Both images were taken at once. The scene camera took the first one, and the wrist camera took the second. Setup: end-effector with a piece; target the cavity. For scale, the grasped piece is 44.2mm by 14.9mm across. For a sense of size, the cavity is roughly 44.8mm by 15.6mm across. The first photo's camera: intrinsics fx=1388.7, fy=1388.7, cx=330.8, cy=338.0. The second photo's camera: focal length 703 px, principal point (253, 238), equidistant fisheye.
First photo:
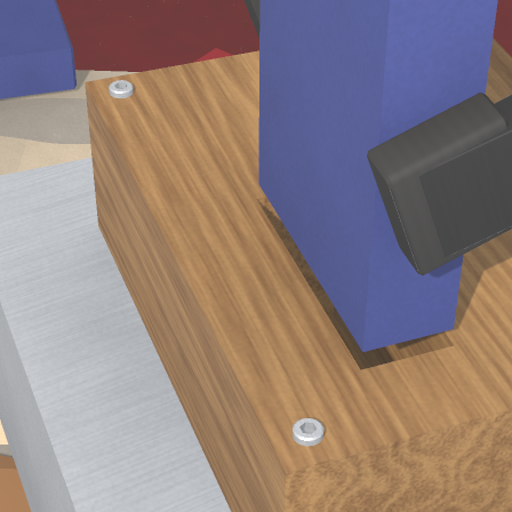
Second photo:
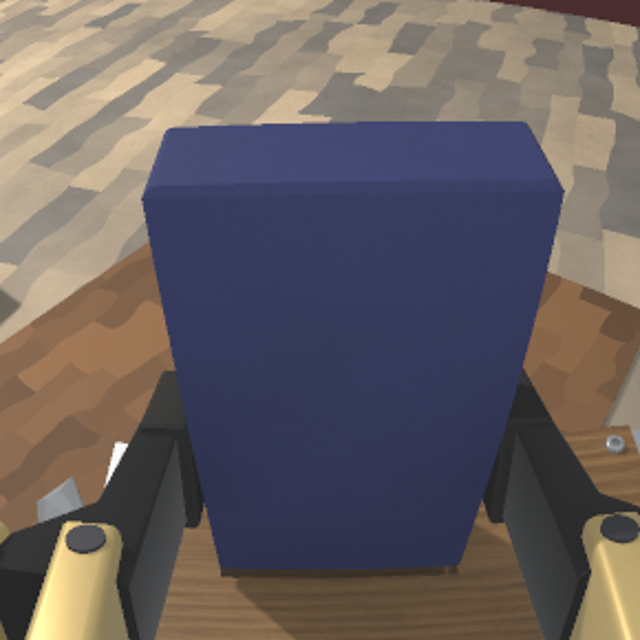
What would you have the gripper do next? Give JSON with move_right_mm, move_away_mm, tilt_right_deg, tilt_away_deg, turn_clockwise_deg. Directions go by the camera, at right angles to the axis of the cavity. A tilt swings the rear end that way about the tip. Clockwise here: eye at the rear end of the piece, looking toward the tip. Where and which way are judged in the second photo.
{"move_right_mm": 0.0, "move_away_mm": 0.0, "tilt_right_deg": 0, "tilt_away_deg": 0, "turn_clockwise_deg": 0}

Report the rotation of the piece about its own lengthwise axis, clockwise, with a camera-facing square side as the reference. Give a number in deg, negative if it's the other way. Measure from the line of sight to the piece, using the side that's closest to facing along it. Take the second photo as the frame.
-4
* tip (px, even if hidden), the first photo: (350, 256)
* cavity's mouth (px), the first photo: (349, 268)
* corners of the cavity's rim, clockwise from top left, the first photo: (256, 199), (340, 181), (454, 345), (360, 370)
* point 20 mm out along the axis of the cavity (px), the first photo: (356, 166)
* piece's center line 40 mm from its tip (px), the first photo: (364, 36)
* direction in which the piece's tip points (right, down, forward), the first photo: [-0.04, 0.74, 0.68]
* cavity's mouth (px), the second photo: (339, 543)
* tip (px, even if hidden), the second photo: (339, 537)
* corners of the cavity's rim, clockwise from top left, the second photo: (227, 509), (449, 506), (458, 574), (220, 577)
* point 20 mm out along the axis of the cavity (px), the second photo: (342, 488)
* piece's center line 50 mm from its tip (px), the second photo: (348, 359)
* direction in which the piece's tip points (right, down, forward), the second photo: [0.07, 0.80, 0.59]
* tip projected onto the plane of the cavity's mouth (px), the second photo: (339, 543)
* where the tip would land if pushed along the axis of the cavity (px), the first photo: (349, 268)

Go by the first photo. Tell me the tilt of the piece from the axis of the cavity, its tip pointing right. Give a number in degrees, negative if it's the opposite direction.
0
